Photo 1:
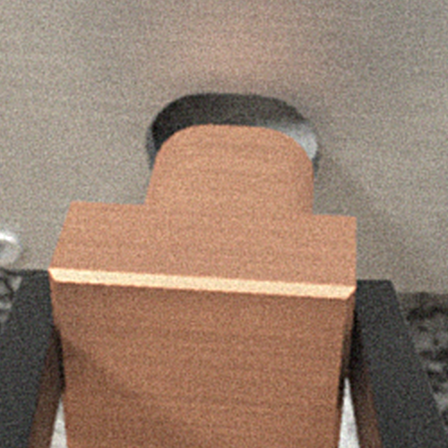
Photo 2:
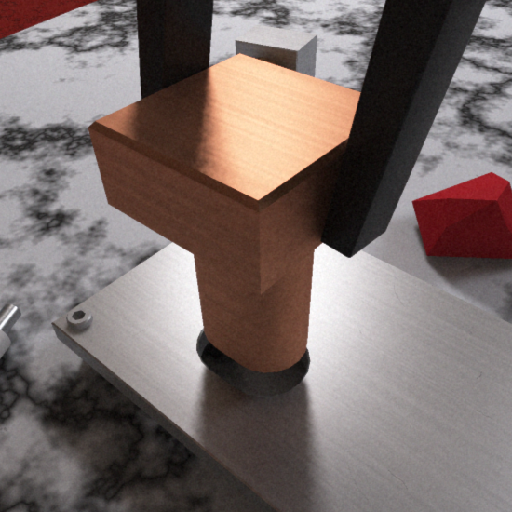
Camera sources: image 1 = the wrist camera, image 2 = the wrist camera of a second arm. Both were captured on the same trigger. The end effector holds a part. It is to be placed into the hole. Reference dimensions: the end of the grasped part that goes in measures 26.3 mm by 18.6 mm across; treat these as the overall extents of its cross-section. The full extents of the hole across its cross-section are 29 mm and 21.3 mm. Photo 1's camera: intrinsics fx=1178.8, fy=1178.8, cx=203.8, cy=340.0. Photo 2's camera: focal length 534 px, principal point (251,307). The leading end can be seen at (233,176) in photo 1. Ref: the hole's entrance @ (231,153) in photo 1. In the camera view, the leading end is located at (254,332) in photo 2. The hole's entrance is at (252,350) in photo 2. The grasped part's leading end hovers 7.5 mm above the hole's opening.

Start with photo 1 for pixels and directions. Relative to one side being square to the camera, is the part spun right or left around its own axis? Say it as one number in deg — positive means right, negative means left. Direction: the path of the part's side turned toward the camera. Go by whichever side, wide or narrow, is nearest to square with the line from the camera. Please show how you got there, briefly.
Across its leading end, its midline runs from (155,172) to (312,180)
Square to the camera, that would run from (155,164) to (311,188)
So it's rolled about 6° left
Final answer: -6
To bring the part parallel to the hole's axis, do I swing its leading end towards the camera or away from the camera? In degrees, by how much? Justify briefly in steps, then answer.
Leading end at (233,176)
50 mm back along its center line: (203,375)
If it were straight, that would be at (204,374)
The difference has a component of 1.5 px away from the camera
At about 5.74 px/mm, that's 1.5 / 5.74 = 0.3 mm
Its rear end leans asin(0.3 / 50) = 0° that way
Final answer: 0 degrees
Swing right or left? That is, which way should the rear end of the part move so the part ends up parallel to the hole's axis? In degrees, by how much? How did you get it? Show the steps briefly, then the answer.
Leading end at (233,176)
50 mm back along its center line: (203,375)
If it were straight, that would be at (204,374)
The difference has a component of 0.7 px left
At about 7.61 px/mm, that's 0.7 / 7.61 = 0.1 mm
Its rear end leans asin(0.1 / 50) = 0° that way
Final answer: 0 degrees
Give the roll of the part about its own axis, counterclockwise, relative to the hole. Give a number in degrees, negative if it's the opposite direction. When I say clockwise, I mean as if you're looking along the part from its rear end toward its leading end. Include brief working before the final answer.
Across its leading end, its midline runs from (155,172) to (312,180)
Matched to the hole, that would run from (155,172) to (312,180)
So it's rolled about 0°
Final answer: 0
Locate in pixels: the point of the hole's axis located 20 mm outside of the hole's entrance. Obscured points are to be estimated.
(221,217)
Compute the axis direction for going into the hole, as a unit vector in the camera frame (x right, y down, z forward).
[0.10, -0.63, 0.77]
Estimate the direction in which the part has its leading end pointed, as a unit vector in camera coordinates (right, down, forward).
[0.10, -0.63, 0.77]
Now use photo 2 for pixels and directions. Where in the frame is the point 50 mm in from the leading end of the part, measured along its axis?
(247,137)
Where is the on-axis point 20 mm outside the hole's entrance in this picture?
(250,292)
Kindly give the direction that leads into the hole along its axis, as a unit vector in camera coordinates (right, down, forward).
[0.02, 0.69, 0.72]
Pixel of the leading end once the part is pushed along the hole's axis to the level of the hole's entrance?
(255,352)
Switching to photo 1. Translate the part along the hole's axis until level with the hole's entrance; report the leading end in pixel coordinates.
(237,153)
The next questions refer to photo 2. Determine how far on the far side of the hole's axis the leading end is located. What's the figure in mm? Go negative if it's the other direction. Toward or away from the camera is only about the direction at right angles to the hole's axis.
-0.6
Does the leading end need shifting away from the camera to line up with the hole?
Yes
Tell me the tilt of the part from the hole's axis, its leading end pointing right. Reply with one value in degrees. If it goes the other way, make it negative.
0
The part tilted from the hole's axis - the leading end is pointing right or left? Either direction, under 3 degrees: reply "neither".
neither
